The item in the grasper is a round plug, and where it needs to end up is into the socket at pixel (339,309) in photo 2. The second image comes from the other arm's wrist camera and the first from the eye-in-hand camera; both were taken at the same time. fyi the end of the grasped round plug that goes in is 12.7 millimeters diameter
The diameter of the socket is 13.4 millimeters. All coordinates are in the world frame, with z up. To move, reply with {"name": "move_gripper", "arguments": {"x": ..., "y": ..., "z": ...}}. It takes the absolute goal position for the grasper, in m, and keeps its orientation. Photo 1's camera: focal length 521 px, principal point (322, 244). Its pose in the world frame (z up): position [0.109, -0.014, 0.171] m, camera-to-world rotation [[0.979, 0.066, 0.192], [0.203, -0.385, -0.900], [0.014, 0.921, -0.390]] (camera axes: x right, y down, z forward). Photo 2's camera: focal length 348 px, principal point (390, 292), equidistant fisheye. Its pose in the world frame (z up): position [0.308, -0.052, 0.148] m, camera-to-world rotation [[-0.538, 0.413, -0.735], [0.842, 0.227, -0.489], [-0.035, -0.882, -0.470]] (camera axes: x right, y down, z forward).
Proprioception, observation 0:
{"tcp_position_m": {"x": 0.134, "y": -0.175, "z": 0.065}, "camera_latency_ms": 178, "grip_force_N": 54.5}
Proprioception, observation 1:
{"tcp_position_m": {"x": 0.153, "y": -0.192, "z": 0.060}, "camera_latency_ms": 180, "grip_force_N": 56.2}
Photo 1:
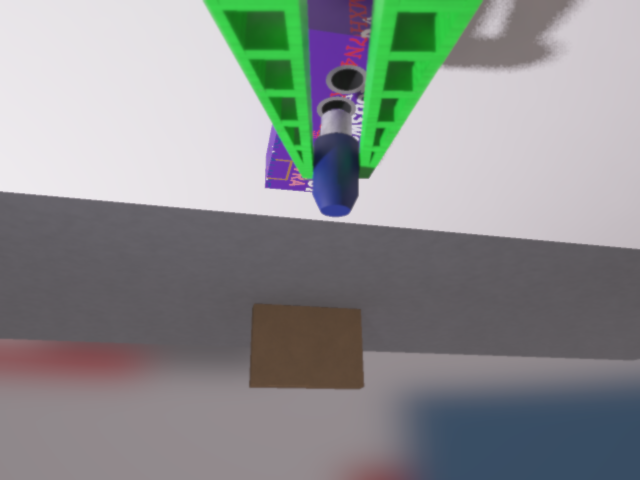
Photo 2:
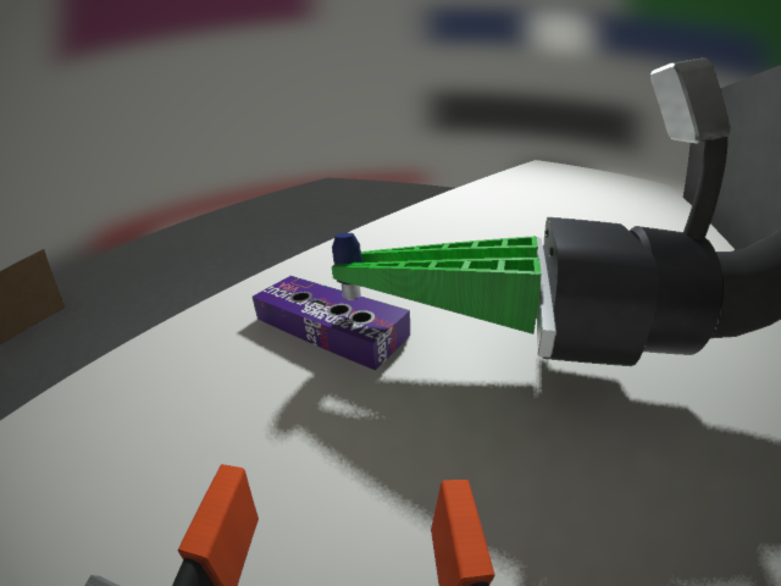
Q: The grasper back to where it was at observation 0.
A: {"name": "move_gripper", "arguments": {"x": 0.134, "y": -0.175, "z": 0.065}}
